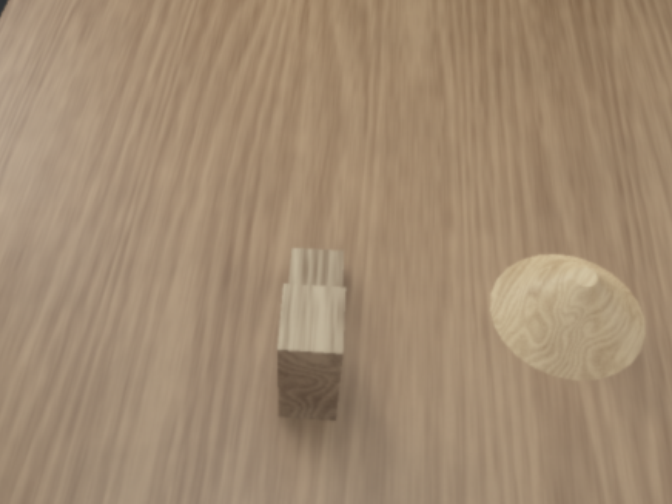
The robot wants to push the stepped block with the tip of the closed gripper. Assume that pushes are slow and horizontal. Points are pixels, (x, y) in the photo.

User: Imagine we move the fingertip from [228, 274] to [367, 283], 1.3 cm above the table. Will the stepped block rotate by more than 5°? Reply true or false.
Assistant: true
